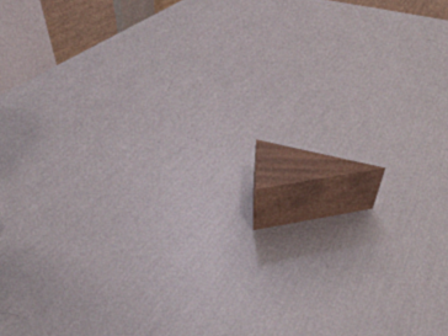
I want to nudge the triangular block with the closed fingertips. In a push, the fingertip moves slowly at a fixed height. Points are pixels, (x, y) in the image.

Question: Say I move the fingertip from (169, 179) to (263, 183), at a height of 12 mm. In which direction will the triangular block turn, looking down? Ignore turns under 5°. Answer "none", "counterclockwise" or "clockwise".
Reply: none
